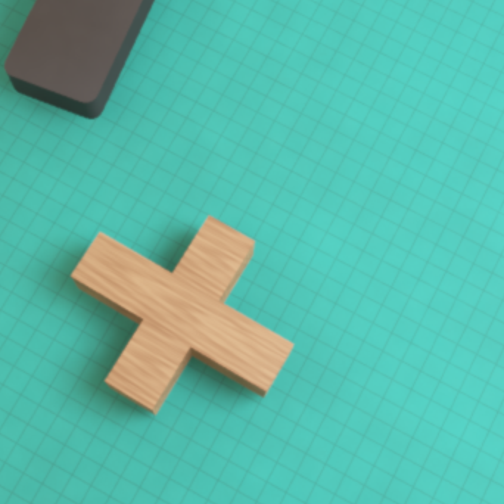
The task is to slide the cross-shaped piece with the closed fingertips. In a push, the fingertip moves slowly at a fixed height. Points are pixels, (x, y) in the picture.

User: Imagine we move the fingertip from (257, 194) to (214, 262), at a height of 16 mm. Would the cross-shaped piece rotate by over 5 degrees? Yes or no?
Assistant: No
